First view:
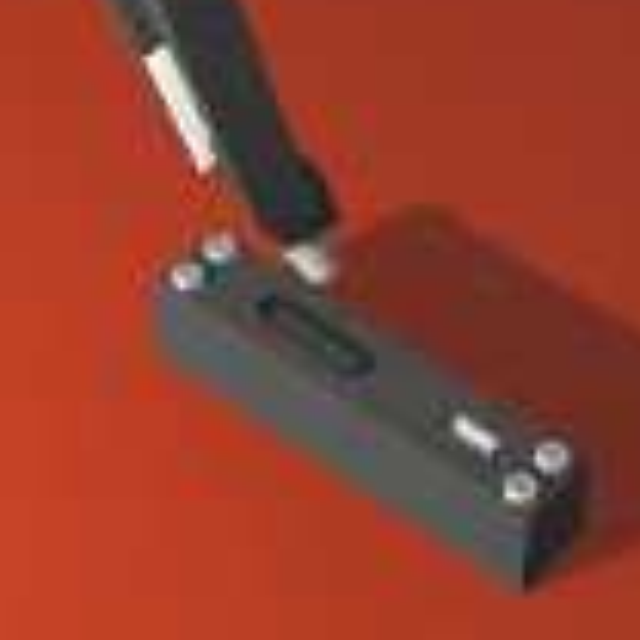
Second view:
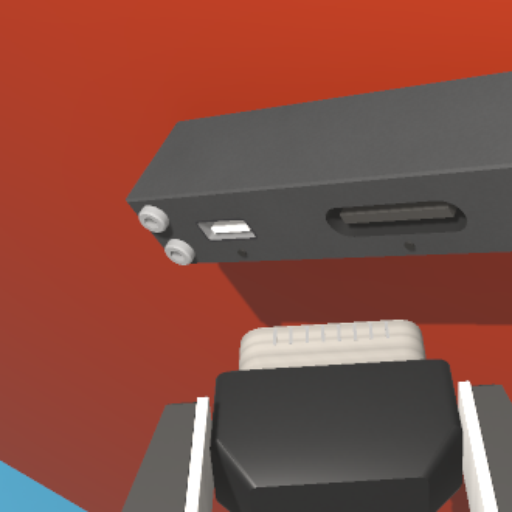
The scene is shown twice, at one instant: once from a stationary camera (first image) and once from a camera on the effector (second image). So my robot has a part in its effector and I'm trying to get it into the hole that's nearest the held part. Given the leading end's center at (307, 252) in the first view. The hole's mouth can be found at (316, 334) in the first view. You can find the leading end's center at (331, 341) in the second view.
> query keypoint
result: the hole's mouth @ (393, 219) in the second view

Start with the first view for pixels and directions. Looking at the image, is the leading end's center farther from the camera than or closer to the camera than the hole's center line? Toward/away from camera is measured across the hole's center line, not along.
Closer
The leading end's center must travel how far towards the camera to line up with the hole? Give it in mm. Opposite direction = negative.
-2.4
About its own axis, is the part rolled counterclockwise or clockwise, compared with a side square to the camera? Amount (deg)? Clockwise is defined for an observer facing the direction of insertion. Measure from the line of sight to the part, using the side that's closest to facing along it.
9° counterclockwise
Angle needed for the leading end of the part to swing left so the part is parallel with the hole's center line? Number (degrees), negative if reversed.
22
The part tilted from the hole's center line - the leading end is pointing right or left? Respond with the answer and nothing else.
Right
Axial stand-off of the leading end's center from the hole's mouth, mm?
27.4 mm
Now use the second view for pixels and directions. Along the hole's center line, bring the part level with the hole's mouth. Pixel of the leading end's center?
(385, 209)
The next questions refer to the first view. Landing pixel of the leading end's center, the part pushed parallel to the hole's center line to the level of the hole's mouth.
(308, 343)
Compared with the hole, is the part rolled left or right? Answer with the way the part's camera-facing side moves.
Left
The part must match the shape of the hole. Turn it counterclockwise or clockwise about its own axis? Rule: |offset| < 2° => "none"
Counterclockwise
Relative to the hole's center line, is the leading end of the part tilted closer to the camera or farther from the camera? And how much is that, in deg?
17° closer
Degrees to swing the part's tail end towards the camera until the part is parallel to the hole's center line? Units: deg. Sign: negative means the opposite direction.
17
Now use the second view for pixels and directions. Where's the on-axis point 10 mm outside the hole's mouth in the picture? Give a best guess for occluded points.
(375, 264)
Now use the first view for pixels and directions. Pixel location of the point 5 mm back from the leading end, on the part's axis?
(298, 231)
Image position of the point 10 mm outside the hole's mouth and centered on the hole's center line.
(316, 302)
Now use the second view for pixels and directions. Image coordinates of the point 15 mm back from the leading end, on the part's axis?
(335, 419)
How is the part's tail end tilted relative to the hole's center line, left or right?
Right
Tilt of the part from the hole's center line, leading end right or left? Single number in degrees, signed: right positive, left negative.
-19
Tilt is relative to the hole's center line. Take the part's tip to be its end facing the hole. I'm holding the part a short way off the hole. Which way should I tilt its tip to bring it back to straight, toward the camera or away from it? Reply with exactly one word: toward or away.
toward
